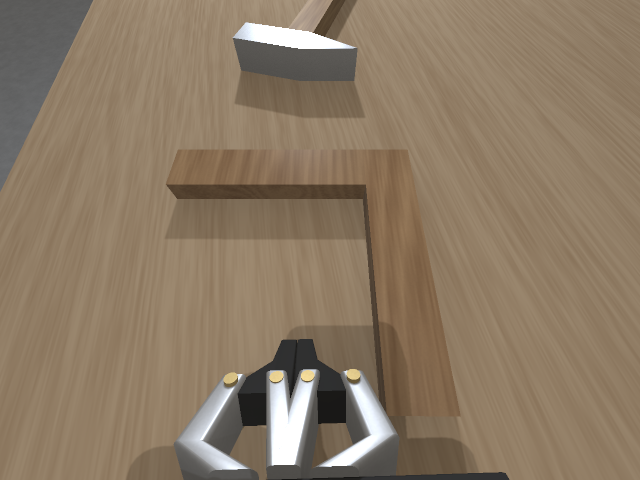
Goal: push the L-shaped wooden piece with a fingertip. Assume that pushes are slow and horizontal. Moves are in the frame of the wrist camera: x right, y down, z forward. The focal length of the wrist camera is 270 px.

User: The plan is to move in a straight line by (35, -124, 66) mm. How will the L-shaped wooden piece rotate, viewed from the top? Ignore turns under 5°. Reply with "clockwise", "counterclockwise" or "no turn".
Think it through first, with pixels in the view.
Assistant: The push goes from (298, 353) to (358, 124).
In the view, it goes mostly up.
The center of mass is at (333, 215).
The push's line passes through the center of mass.
Pushing up, through the center of mass, slides it with almost no turn.
Answer: no turn

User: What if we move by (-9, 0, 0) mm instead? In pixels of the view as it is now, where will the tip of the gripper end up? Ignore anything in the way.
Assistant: (276, 353)

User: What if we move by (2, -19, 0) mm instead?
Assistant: (301, 309)

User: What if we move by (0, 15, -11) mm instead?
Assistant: (295, 405)

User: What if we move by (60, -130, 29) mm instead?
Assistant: (416, 83)
